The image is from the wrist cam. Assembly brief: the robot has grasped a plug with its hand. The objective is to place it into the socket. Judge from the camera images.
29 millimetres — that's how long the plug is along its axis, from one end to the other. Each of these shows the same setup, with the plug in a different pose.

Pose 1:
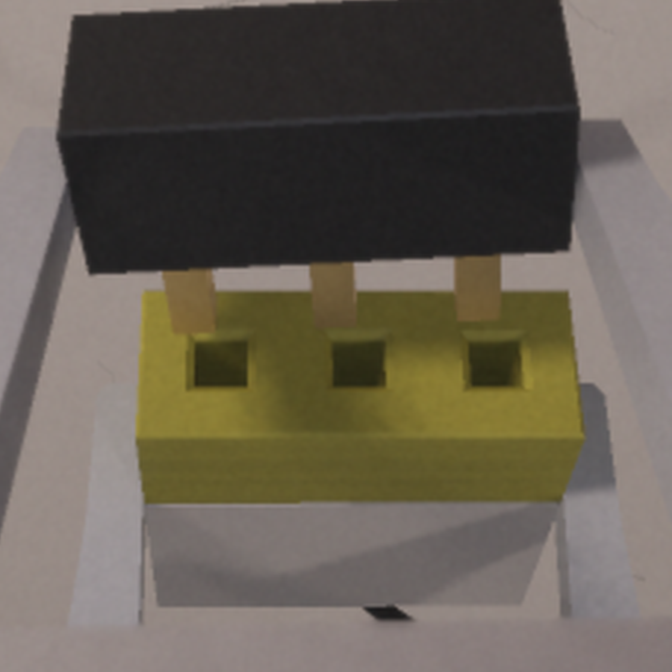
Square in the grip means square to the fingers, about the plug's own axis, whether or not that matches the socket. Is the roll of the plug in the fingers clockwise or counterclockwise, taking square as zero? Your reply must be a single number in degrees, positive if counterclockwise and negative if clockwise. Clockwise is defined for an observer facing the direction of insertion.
0
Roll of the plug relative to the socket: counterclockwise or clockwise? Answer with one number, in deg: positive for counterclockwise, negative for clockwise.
0
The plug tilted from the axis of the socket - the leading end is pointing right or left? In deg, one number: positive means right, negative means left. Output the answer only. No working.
6
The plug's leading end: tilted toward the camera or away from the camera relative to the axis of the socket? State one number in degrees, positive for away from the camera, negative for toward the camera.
-9
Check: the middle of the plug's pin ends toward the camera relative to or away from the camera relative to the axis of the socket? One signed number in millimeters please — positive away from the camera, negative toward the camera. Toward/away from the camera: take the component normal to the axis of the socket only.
1.8
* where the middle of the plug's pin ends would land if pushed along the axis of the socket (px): (333, 338)
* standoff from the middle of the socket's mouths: 5.1 mm

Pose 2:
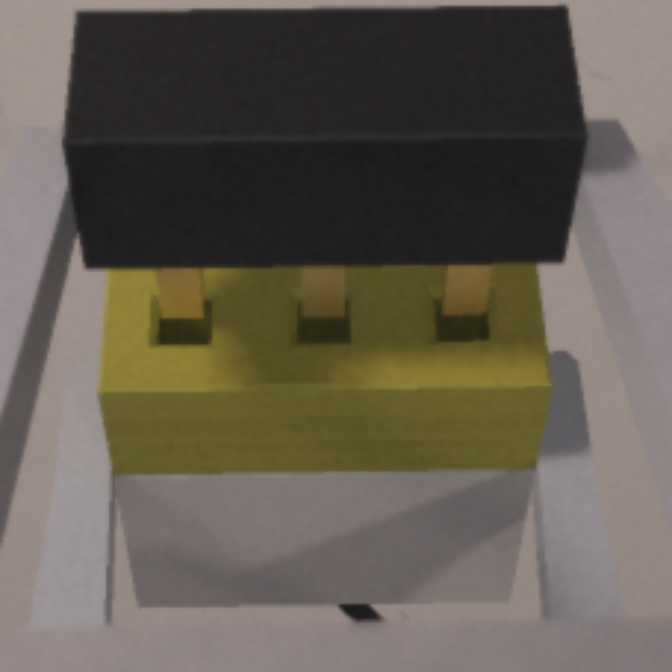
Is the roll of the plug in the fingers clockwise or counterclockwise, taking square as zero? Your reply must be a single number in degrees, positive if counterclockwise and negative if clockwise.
0
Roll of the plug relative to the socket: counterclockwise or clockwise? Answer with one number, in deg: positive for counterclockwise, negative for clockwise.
0
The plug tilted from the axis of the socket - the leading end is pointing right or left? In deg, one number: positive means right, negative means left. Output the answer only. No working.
0
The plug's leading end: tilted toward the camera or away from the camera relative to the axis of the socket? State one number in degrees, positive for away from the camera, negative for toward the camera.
0
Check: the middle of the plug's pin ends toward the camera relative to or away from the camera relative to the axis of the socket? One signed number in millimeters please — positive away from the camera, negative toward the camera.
0.4
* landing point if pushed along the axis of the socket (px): (322, 312)
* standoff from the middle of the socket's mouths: 2.1 mm

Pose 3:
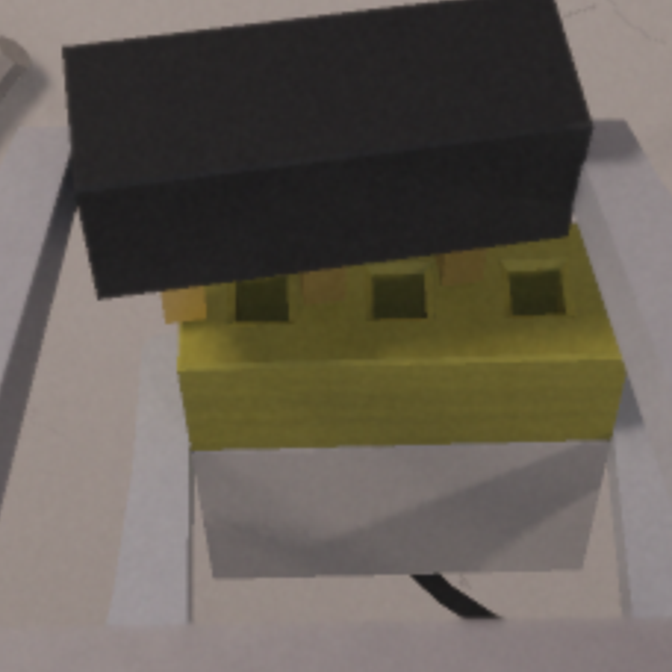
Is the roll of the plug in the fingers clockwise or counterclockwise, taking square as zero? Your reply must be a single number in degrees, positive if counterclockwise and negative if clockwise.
8
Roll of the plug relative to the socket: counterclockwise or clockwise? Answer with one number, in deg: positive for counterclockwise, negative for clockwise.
8
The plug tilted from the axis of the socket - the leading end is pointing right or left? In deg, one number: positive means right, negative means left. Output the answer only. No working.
-2
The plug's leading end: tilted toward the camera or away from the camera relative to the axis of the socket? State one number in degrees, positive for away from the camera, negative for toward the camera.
4
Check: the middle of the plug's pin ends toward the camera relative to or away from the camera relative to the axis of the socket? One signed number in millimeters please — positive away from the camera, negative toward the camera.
0.0
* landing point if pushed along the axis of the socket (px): (322, 292)
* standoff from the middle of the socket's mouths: 1.2 mm

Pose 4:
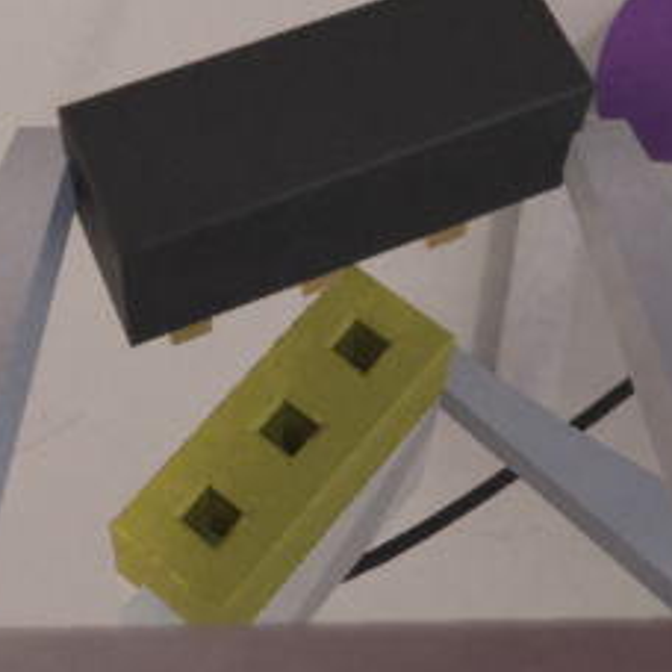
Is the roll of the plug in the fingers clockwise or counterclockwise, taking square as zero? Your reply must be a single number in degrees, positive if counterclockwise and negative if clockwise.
23
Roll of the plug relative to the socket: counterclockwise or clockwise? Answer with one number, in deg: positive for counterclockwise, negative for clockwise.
-28
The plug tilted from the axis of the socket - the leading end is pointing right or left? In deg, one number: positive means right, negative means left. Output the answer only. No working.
0
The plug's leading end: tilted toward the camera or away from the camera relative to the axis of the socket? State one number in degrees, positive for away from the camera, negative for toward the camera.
2
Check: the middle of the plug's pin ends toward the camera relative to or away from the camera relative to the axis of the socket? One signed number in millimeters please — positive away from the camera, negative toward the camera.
1.5
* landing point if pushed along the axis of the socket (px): (302, 412)
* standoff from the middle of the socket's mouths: 30.0 mm

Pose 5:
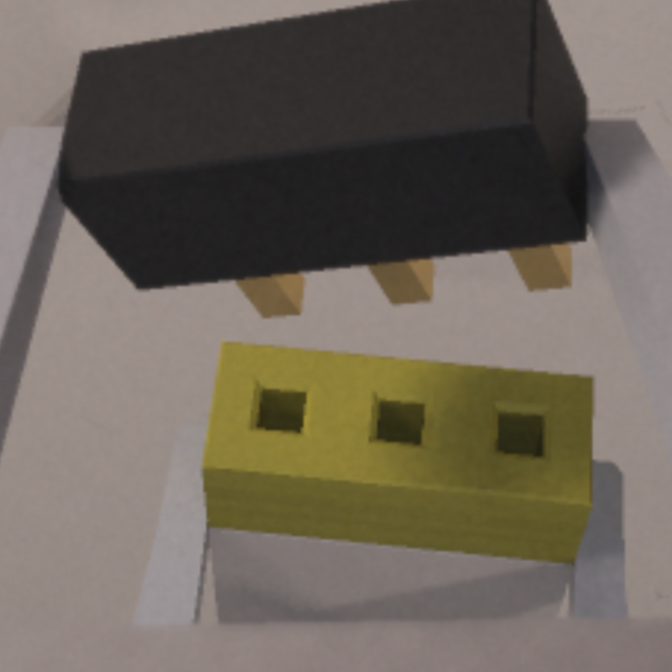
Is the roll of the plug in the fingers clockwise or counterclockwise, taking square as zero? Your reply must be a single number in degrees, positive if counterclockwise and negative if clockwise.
-7
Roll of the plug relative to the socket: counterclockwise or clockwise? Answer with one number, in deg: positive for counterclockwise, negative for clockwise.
0
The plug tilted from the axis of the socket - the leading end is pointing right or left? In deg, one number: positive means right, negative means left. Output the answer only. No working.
21
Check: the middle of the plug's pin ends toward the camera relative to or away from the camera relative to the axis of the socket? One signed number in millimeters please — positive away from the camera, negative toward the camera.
-2.4
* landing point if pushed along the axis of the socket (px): (398, 439)
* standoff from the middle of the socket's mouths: 28.7 mm

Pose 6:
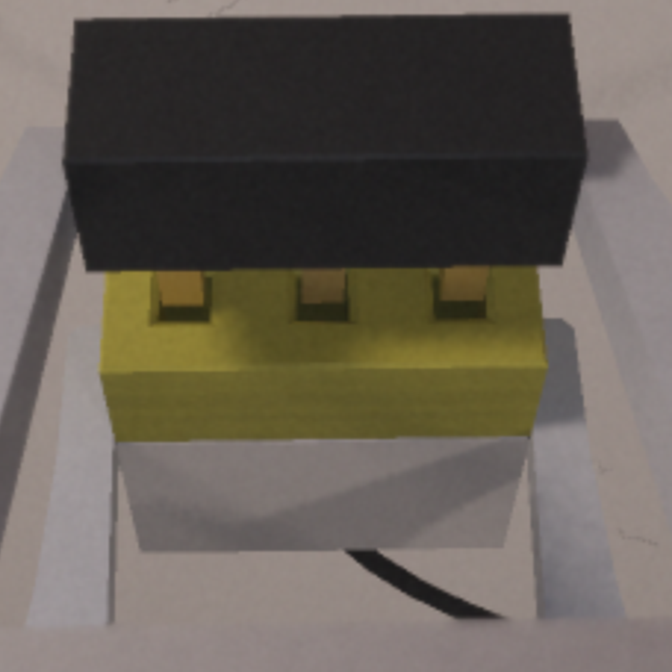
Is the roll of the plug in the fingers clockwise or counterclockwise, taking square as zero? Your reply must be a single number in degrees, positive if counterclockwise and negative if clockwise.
0
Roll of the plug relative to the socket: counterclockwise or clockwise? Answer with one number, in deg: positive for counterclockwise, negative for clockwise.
0
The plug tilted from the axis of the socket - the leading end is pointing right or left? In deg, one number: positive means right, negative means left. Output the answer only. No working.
0
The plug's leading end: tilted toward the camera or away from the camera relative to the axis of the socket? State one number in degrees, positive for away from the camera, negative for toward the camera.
0
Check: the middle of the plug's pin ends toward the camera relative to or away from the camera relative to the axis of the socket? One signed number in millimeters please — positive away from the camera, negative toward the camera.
0.0
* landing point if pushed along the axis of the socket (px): (322, 293)
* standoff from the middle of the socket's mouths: 1.6 mm

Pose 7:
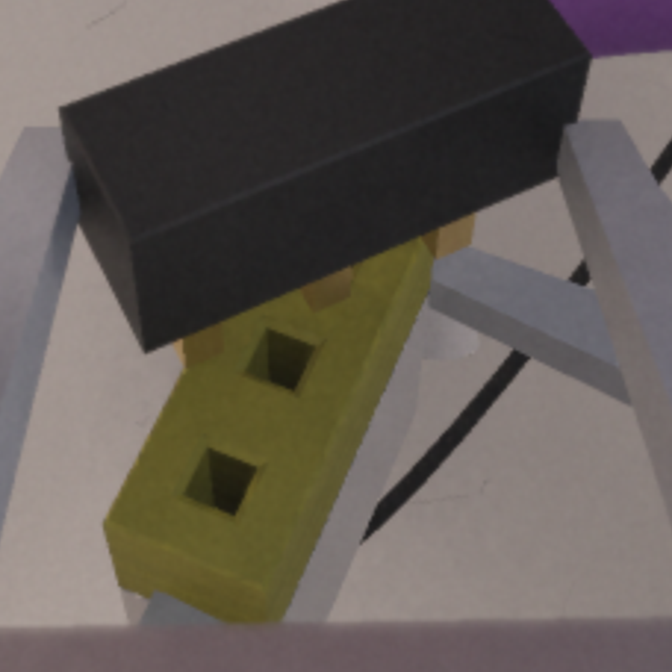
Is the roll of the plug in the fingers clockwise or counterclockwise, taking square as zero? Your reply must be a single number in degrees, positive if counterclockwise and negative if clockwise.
26
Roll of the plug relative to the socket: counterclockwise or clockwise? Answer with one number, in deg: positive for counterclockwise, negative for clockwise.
-40
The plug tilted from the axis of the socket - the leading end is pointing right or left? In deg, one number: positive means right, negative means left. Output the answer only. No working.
-1
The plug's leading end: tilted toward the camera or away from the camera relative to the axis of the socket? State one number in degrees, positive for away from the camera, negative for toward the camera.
-2
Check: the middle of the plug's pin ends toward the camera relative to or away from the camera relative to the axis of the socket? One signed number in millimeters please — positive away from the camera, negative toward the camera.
6.0
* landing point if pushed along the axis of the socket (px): (322, 292)
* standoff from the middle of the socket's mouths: 0.5 mm

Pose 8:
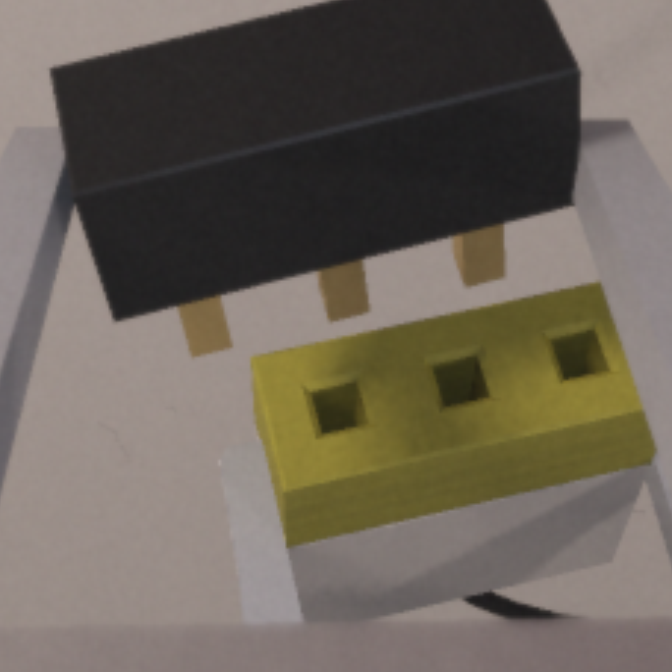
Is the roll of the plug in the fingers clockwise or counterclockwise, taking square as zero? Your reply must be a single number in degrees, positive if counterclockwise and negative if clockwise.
12
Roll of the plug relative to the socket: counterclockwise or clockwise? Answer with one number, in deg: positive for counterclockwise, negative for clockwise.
0
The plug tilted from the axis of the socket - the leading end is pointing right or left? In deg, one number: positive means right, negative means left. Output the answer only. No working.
7
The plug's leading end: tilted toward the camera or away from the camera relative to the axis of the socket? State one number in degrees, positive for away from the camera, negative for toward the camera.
-6
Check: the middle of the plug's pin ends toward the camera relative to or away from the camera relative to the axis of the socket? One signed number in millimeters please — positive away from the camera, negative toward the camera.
-3.6
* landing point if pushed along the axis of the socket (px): (341, 399)
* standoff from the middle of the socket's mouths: 19.2 mm
